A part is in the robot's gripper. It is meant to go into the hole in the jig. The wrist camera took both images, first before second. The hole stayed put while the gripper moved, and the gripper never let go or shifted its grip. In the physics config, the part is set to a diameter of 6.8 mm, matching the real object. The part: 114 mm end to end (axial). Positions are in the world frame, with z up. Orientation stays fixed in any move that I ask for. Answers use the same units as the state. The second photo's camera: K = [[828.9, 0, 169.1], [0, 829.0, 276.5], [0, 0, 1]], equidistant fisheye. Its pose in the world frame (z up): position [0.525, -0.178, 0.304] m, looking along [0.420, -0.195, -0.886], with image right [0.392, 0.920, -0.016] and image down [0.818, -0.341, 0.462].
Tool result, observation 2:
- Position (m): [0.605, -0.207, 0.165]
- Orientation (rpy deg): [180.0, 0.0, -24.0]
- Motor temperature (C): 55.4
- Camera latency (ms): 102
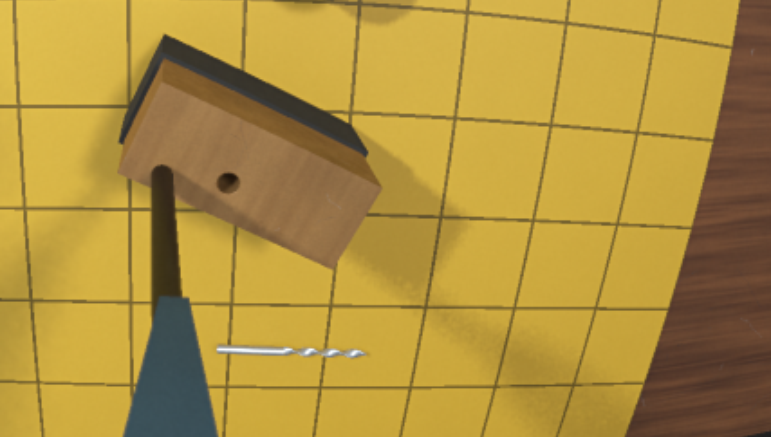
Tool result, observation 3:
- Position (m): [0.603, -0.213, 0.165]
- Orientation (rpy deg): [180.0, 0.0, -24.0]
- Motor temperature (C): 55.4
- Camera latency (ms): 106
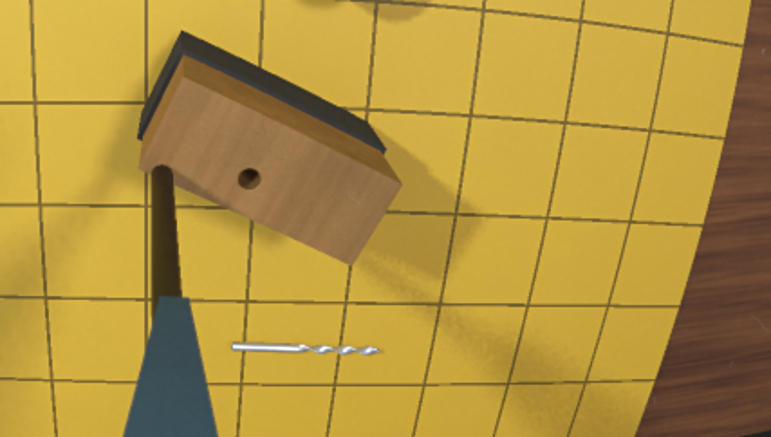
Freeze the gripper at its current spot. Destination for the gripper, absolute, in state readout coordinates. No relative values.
[0.603, -0.213, 0.165]

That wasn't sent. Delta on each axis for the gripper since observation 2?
[-0.002, -0.006, 0.000]

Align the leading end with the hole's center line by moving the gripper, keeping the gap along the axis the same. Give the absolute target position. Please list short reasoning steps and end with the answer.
Now at [0.603, -0.213, 0.165]
Move by [0.012, 0.024, 0.000]
x: 0.603 + 0.012 = 0.615
y: -0.213 + 0.024 = -0.189
z: 0.165 + 0.000 = 0.165
So: [0.615, -0.189, 0.165]

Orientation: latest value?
[180.0, 0.0, -24.0]
